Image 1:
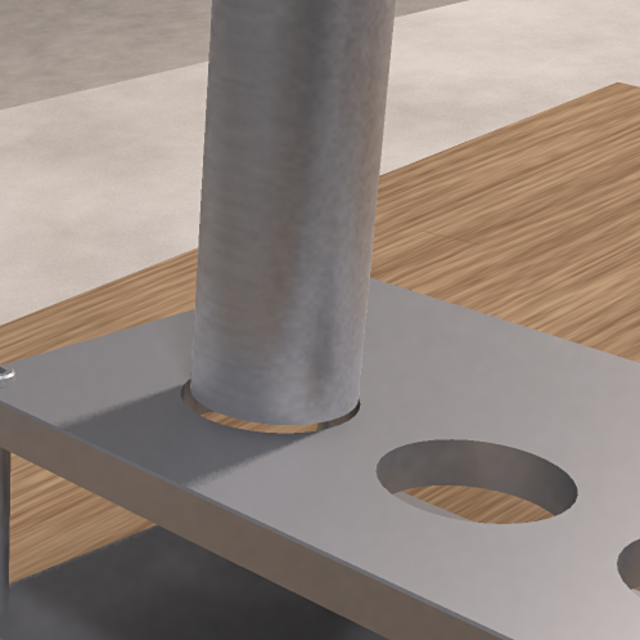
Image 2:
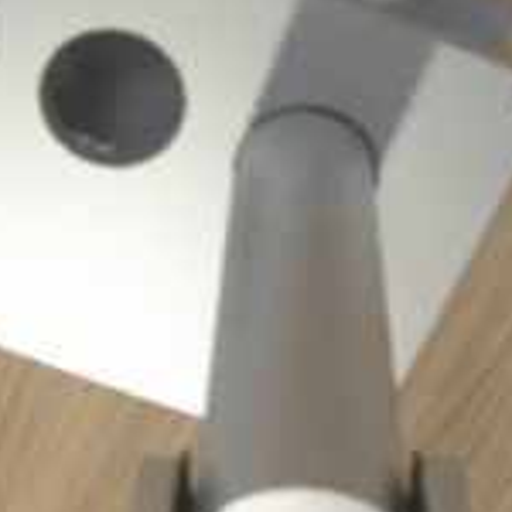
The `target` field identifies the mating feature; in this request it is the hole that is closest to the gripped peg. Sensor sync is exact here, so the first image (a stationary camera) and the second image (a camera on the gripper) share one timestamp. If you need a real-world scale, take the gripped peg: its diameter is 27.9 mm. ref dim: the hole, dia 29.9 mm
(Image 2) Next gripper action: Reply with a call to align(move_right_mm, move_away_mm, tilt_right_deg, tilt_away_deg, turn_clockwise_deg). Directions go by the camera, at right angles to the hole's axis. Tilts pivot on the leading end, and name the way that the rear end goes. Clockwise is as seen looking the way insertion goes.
align(0.7, 0.1, 0, 0, 0)
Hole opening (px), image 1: [270, 397]
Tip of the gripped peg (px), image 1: [274, 391]
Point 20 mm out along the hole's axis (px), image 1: [278, 282]
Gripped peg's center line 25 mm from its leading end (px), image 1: [284, 247]
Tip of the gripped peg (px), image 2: [302, 175]
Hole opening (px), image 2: [306, 173]
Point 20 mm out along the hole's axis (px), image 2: [306, 220]
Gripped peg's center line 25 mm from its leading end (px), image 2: [302, 235]
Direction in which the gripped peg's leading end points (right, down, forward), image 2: [0.00, -0.40, 0.92]
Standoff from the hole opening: 1 mm
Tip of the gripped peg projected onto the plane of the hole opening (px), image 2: [302, 173]
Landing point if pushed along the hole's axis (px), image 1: [273, 398]
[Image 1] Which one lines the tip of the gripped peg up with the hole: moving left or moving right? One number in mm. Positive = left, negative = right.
+1
